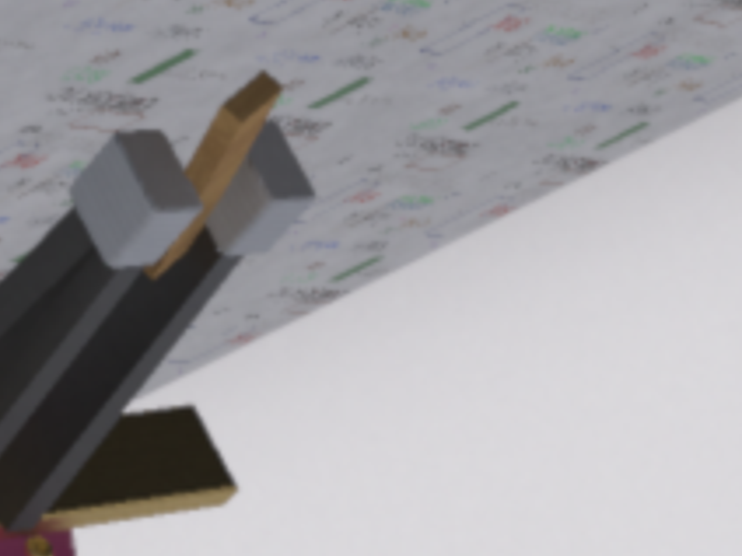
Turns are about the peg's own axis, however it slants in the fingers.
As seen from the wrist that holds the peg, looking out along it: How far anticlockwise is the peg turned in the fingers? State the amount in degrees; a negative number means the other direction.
-24
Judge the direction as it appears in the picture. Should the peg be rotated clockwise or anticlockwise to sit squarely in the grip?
clockwise
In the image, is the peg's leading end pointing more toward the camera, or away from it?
toward
